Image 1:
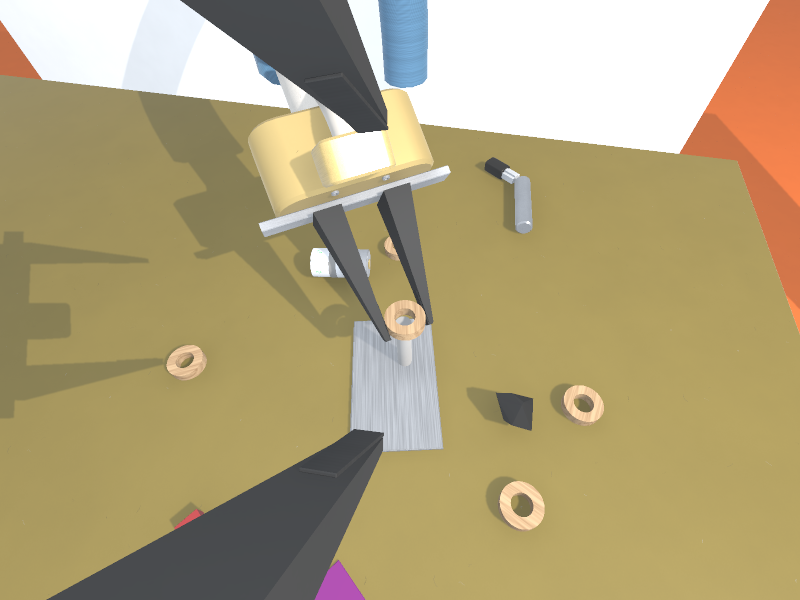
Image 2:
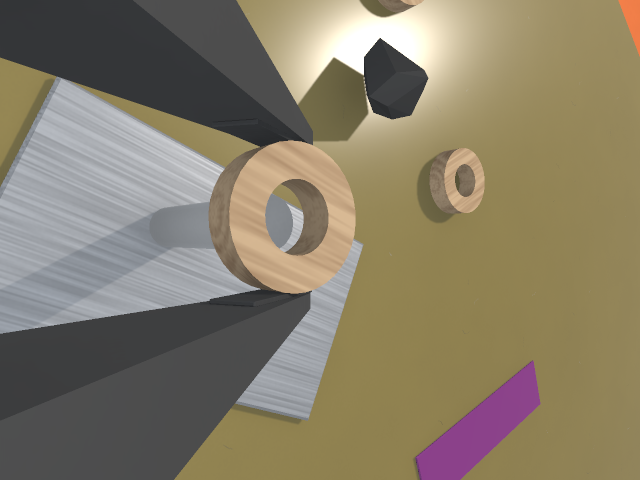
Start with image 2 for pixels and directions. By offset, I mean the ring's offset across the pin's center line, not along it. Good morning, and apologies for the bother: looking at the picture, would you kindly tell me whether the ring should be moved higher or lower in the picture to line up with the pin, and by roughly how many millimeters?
Lower, by 1 mm

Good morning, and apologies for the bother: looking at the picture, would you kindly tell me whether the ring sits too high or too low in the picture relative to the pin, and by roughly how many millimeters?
Too high, by 1 mm

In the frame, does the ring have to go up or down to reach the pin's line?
It has to go down in the frame.

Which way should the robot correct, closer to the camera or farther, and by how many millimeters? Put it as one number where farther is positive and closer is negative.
-1 mm

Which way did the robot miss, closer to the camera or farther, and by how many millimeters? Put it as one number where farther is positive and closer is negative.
+1 mm
